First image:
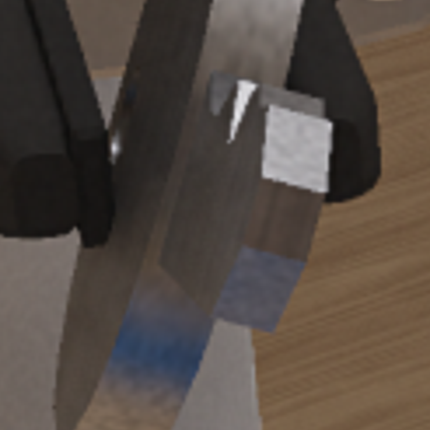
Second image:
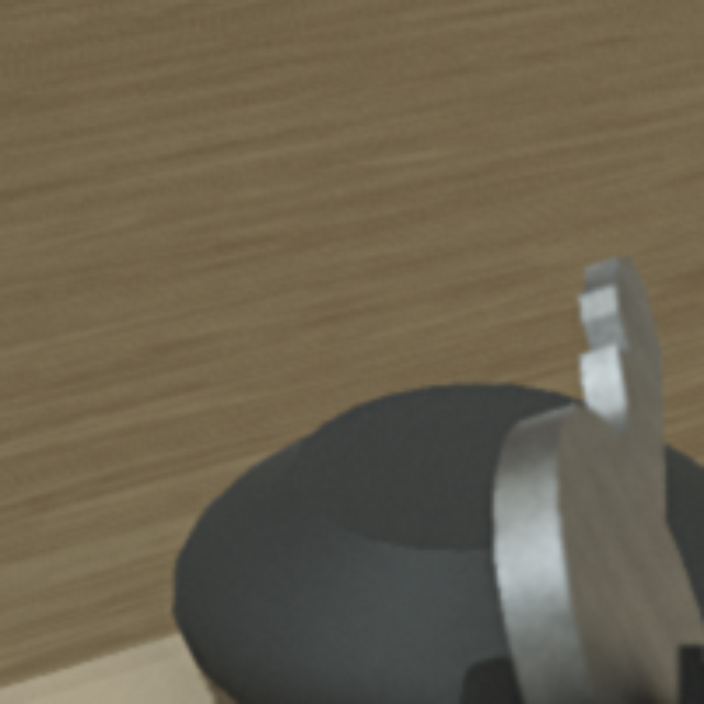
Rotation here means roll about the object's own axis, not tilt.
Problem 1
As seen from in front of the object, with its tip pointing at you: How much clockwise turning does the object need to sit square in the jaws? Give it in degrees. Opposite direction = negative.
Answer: -22.1
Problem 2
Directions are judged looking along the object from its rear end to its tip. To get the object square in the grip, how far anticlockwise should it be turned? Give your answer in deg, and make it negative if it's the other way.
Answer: -22.1
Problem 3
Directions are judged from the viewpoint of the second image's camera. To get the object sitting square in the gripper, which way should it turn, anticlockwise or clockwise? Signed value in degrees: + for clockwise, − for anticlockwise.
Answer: 22.1
